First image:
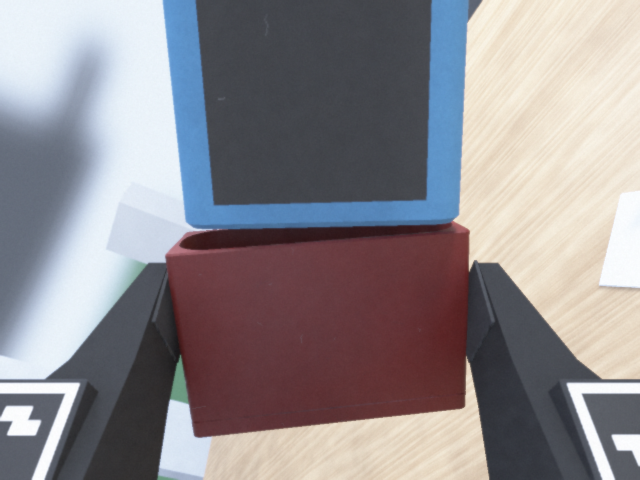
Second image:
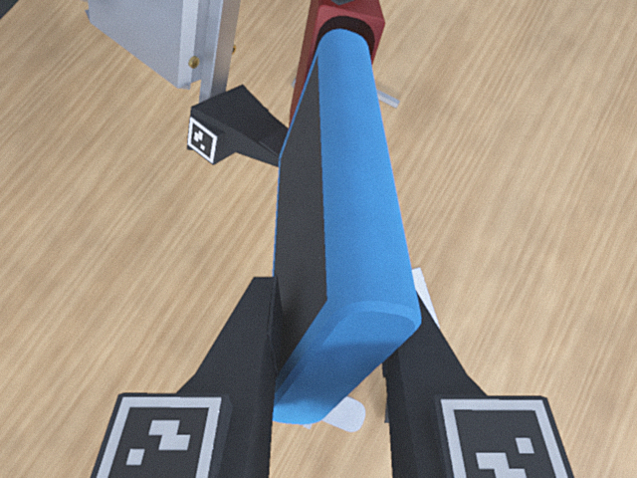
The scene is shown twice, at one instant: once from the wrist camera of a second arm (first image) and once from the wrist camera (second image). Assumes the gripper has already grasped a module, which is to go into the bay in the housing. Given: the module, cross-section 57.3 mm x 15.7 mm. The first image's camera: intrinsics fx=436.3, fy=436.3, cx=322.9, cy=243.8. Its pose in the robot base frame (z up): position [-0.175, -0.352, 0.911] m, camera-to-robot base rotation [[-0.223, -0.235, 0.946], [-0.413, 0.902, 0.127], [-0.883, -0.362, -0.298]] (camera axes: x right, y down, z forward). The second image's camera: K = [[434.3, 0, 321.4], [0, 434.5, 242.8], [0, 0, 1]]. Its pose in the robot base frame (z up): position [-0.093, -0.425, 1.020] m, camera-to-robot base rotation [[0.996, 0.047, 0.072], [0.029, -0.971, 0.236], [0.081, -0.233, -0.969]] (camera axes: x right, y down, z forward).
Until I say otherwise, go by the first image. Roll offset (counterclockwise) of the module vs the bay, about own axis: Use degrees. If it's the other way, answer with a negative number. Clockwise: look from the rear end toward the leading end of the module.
-7
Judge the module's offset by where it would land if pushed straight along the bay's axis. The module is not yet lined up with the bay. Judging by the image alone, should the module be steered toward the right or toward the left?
Toward the left
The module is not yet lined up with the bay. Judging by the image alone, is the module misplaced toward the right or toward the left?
Toward the right
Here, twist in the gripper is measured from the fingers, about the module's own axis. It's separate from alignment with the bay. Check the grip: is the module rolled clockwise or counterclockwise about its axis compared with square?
clockwise
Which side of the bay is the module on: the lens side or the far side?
the lens side
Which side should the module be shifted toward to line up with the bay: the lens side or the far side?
the far side
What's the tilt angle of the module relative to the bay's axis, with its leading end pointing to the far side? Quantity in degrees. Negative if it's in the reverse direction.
-1
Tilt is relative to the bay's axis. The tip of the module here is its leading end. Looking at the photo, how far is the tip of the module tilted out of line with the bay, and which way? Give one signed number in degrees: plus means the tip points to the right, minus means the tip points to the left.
-2°
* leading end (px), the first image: (321, 220)
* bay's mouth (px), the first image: (317, 230)
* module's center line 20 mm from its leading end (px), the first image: (318, 124)
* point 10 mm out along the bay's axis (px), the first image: (314, 186)
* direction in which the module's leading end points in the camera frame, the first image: [0.03, 0.97, 0.23]
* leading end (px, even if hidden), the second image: (319, 110)
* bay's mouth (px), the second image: (329, 105)
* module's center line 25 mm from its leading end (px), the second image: (320, 156)
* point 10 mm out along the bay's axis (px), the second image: (329, 121)
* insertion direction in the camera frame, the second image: [-0.01, -0.74, 0.67]
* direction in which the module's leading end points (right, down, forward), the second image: [-0.02, -0.76, 0.64]
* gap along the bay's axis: 2.9 mm
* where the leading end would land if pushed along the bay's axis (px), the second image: (318, 105)
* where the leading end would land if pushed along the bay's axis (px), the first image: (322, 233)
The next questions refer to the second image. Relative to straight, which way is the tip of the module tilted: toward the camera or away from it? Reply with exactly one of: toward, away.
toward
